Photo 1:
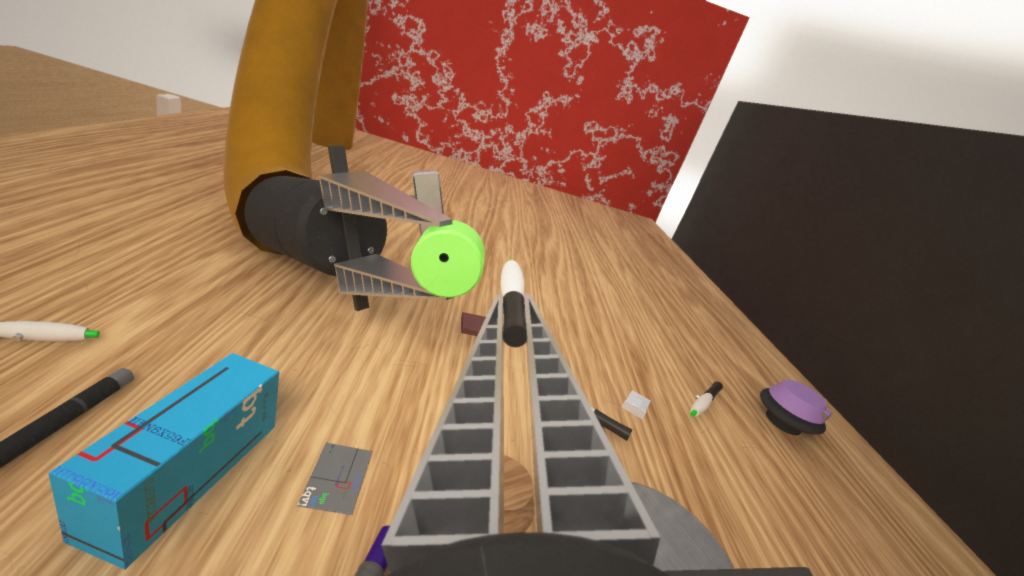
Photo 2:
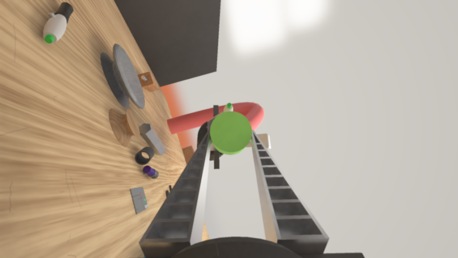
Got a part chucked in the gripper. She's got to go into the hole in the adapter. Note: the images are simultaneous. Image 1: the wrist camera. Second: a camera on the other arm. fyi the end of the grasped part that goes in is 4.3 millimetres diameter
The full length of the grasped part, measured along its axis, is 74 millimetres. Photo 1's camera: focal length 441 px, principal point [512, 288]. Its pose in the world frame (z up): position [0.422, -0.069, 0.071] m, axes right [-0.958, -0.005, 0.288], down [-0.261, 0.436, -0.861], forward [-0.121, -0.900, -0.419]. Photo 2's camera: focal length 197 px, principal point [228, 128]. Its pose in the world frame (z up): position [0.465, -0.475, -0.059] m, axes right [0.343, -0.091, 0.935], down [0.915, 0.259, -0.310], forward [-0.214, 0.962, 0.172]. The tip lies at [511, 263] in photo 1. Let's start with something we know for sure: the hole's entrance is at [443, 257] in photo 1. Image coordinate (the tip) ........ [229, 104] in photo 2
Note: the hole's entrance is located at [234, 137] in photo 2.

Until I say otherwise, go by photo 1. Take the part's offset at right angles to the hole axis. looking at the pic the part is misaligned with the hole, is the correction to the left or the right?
to the left
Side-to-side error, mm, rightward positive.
35 mm
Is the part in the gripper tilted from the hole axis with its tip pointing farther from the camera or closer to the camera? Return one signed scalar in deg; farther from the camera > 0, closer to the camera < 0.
-2
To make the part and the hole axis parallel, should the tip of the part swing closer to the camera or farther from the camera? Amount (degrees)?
2 degrees farther
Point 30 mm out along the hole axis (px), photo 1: [435, 278]
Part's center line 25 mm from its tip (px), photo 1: [512, 282]
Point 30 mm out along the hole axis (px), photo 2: [232, 142]
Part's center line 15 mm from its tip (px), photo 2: [228, 109]
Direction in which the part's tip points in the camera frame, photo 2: [0.07, -0.23, -0.97]
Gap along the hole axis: 0 mm
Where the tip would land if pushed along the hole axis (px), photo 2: [229, 104]
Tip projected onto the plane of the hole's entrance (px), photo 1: [511, 263]
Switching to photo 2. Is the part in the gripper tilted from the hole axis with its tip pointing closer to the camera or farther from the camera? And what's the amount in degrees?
0 degrees
